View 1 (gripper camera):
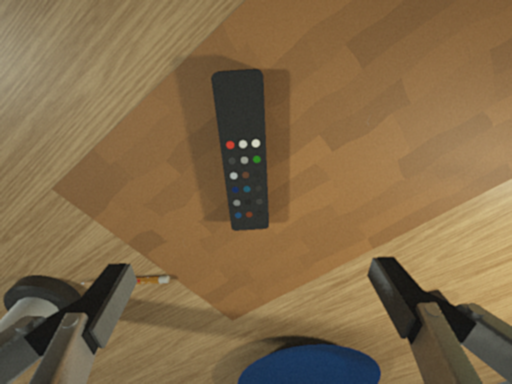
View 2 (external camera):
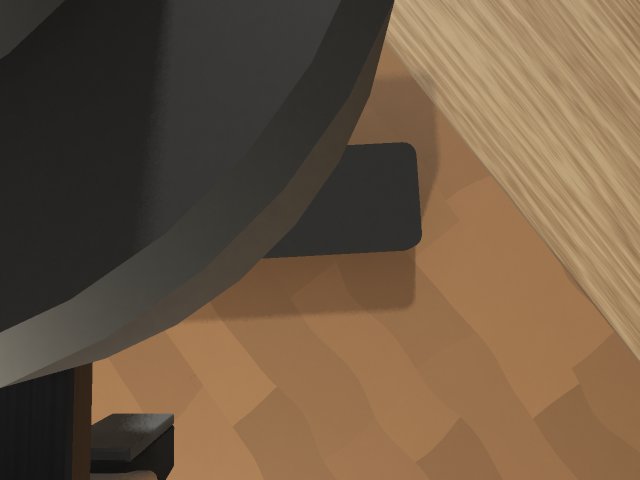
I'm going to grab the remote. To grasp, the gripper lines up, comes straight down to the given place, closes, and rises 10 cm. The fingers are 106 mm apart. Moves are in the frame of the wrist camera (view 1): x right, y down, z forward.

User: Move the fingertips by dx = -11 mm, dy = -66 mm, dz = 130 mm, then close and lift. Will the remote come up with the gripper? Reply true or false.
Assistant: true
